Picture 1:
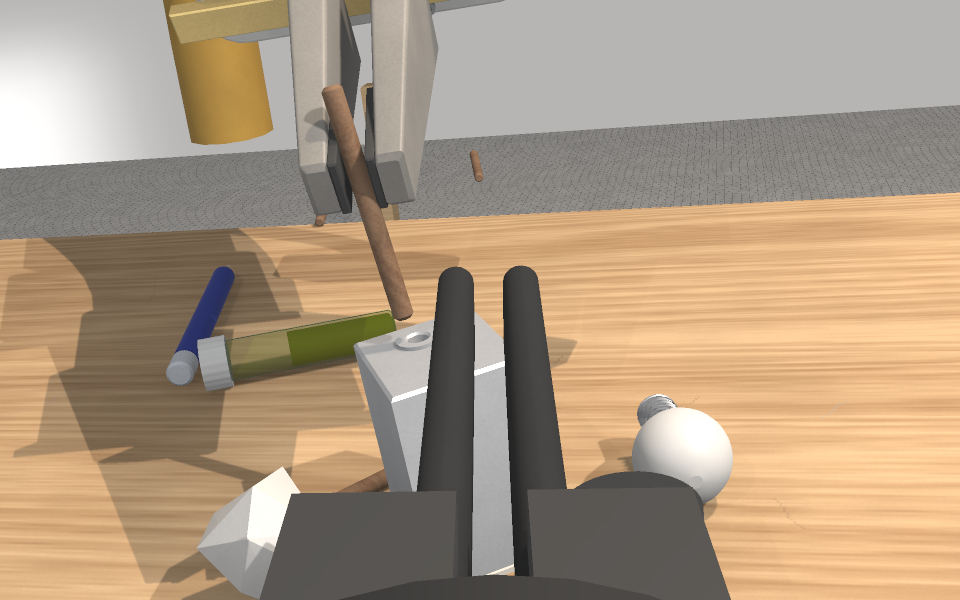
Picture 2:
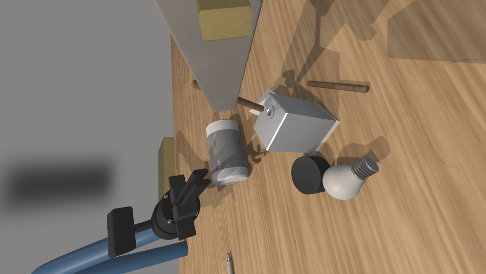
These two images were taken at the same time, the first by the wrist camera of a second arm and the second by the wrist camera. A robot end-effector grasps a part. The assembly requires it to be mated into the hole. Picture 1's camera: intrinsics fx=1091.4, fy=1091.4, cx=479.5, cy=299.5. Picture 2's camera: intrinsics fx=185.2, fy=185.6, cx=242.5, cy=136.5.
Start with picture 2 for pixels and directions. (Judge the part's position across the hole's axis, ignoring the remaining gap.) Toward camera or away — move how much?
1.5 mm toward the camera.
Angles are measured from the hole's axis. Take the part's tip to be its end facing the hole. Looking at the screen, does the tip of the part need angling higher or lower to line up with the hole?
Higher
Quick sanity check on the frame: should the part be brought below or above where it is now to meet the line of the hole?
Below
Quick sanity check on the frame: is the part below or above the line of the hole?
Above
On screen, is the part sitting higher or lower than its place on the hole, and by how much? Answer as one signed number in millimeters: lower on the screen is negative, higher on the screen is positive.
+1.6 mm
